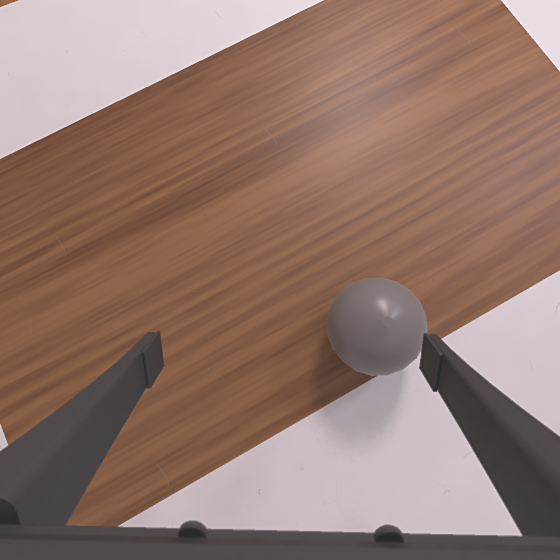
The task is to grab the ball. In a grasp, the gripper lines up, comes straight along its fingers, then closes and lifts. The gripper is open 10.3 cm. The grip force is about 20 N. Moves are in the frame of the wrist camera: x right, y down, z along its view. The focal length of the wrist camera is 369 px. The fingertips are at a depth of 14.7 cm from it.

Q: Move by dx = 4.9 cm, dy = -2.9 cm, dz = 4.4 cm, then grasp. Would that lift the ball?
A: No.

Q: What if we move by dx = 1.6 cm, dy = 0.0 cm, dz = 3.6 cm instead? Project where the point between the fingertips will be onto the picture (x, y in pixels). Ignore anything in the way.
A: (321, 335)

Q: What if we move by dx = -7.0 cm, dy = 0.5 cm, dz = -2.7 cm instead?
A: (76, 381)

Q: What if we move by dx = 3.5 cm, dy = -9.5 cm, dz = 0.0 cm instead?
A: (377, 112)

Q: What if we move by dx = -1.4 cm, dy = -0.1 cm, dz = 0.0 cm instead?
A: (255, 348)

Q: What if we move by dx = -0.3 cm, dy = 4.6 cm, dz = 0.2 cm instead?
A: (282, 462)

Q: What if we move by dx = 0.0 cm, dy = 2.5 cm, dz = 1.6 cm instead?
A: (289, 398)

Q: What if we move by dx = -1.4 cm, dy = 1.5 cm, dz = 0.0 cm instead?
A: (254, 387)

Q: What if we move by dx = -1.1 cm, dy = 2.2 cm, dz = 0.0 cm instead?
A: (261, 404)
